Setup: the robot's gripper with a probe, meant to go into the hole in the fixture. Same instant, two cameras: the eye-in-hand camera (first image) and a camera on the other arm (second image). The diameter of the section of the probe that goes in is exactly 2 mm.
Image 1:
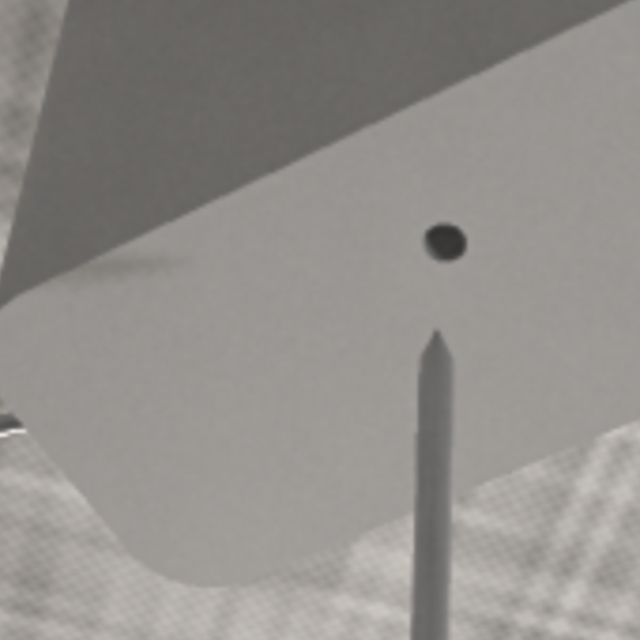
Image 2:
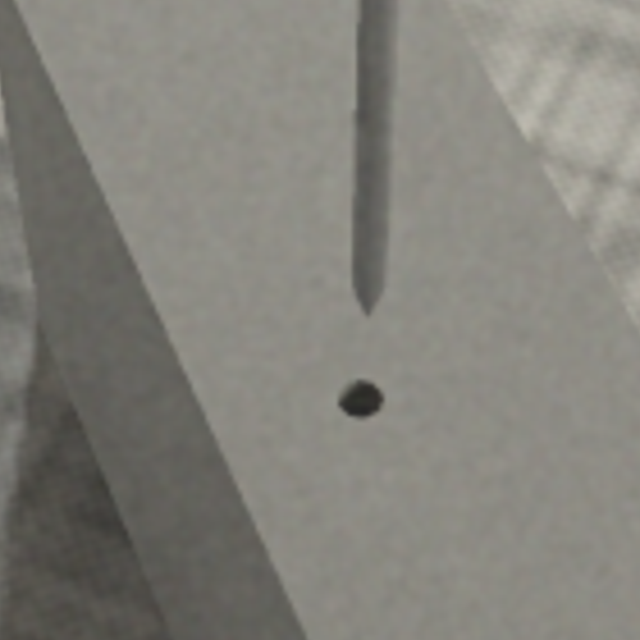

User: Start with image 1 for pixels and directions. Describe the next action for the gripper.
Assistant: It's lined up and straight, so slide it straight in.
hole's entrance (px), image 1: (445, 243)
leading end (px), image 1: (437, 331)
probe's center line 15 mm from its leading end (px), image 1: (433, 491)
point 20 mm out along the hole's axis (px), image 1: (441, 442)
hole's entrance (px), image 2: (360, 398)
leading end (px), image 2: (367, 314)
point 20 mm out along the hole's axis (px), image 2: (368, 182)
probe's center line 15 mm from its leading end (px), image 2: (374, 137)
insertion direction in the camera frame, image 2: [-0.01, 0.51, 0.86]
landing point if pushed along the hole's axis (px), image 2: (364, 404)
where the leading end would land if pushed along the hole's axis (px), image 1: (439, 246)
